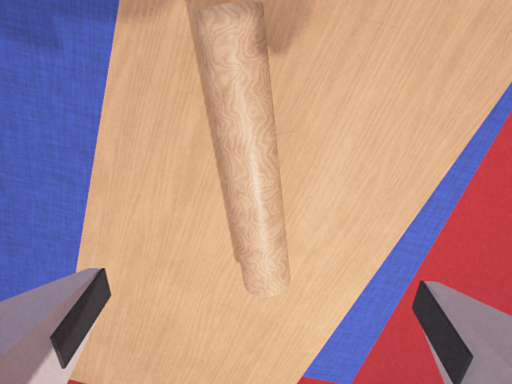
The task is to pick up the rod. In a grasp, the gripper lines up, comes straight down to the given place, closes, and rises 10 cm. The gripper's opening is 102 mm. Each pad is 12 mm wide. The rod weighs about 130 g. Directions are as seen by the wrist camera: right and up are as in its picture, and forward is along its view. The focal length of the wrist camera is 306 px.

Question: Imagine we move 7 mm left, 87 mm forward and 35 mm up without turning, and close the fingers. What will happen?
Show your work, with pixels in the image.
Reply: Open fingertips: [164, 183] and [329, 189]
Their height above the table: 43 mm
Way in: clear.
Between the pads: nothing. They close 5 mm short of it.
Answer: The fingers miss it, and close on air.
